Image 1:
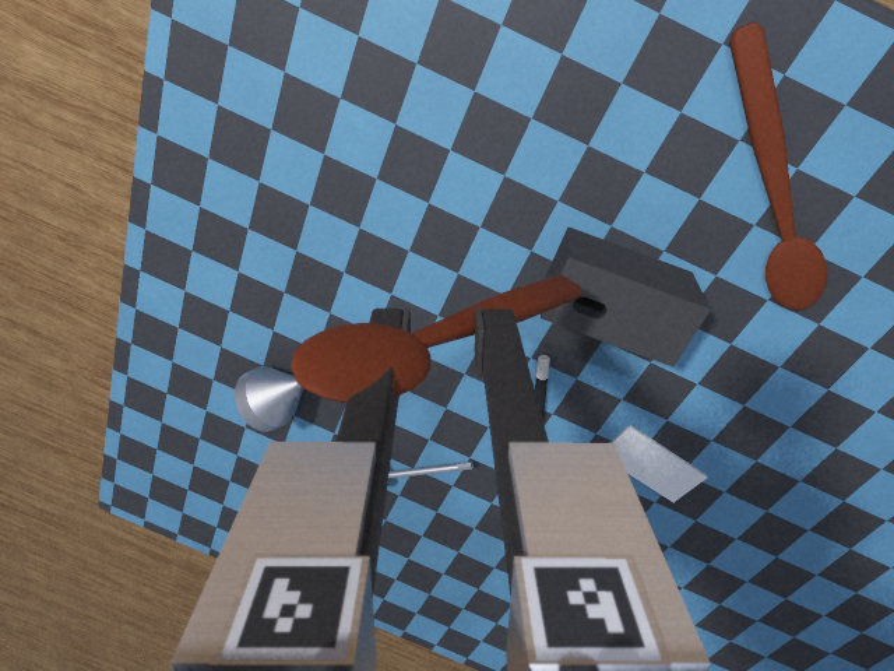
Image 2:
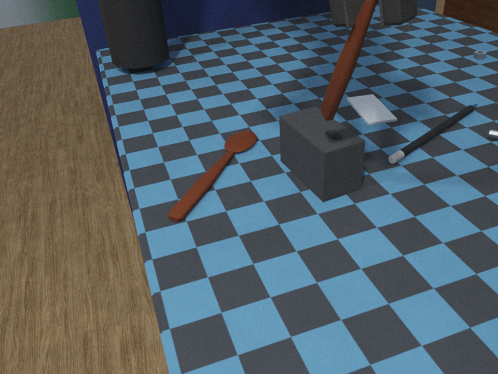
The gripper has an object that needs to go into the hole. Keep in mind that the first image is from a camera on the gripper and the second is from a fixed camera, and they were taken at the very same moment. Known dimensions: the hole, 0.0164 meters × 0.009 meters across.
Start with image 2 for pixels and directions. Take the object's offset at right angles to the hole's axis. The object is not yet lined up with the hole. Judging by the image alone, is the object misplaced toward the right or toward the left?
Toward the left
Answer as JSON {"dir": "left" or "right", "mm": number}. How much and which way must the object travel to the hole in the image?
{"dir": "right", "mm": 6}
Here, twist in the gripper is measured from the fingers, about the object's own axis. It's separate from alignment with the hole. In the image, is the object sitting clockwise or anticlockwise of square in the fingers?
clockwise
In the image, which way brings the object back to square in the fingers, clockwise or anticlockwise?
anticlockwise
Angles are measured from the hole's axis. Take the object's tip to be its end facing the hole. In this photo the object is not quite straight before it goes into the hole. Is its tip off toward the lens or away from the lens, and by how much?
Away from the lens, 26°
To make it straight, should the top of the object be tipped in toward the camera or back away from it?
It should be tipped 26 degrees back away from the camera.
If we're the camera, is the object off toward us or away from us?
toward us
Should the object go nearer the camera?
No
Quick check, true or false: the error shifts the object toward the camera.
True
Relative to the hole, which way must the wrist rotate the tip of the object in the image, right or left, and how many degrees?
Right, 13 degrees
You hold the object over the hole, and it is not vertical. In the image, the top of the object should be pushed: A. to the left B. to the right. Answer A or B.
A
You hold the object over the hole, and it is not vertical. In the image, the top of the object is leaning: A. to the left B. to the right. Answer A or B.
B
